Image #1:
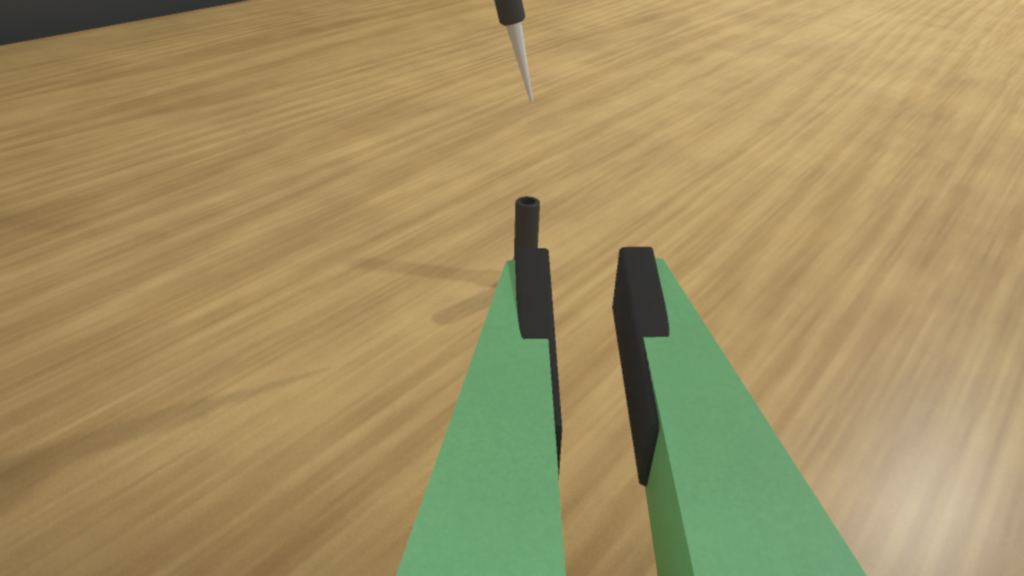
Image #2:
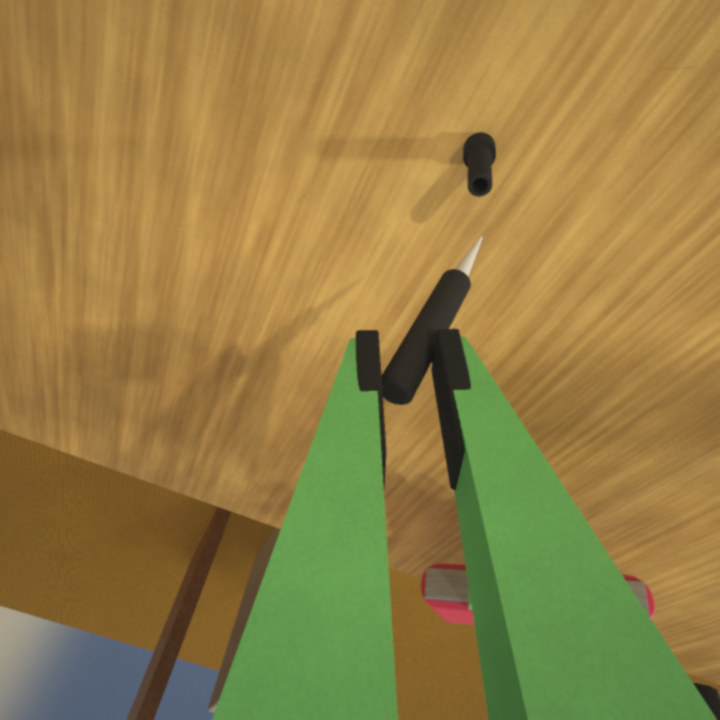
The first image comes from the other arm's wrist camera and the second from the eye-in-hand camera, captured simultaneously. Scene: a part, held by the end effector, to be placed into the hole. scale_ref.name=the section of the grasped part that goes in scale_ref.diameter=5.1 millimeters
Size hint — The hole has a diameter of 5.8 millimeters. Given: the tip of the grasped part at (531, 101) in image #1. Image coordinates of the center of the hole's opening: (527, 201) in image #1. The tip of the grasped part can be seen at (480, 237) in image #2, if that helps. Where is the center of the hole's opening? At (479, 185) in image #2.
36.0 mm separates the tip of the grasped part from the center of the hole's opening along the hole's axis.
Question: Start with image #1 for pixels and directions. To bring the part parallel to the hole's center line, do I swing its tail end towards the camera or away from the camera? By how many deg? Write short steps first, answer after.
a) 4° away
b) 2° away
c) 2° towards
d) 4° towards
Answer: If it were straight, the part would be seen about 72° from end-on
It's seen about 76° from end-on
Its tail end leans 76 - 72 = 4° away from the camera, so its tip points towards the camera
Final answer: d

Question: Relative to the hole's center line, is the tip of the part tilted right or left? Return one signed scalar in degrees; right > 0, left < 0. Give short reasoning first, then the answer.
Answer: Tip at (531, 101)
30 mm back along its center line: (509, 7)
If it were straight, that would be at (534, 6)
The difference has a component of 25.3 px left
At about 3.24 px/mm, that's 25.3 / 3.24 = 7.8 mm
Its tail end leans asin(7.8 / 30) = 15° that way, so its tip points right
Final answer: 15

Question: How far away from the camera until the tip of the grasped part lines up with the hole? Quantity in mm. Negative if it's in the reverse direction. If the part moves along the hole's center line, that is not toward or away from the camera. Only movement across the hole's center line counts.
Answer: 0.0
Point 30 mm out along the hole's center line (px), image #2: (480, 228)
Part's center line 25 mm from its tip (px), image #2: (457, 280)
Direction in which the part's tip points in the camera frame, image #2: [0.42, -0.62, 0.66]
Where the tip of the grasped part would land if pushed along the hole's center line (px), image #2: (479, 185)
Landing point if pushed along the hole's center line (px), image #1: (527, 201)
